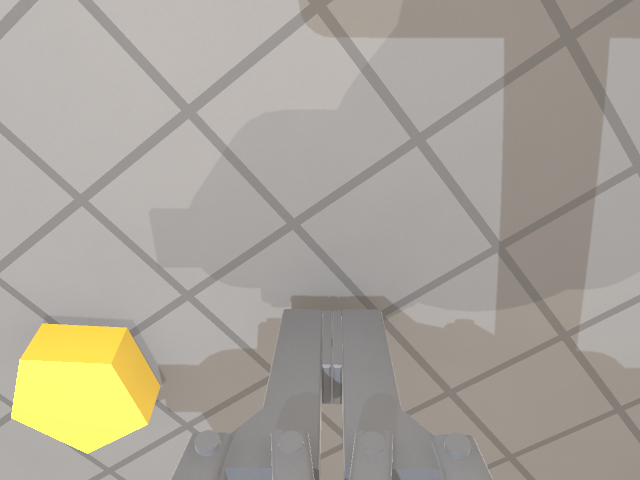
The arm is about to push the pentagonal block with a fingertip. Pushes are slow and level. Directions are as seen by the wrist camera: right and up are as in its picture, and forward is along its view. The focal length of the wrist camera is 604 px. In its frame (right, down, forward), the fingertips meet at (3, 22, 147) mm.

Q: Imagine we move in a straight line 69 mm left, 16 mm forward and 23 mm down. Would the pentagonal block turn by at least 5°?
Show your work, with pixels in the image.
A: The push goes from (332, 328) to (77, 405).
In the image, it goes mostly left.
The center of mass is at (85, 386).
The push's line passes below the center of mass.
Pushing left, below the center of mass, turns it clockwise.
Answer: Yes.

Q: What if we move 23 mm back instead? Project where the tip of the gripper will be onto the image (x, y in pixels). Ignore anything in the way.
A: (334, 345)
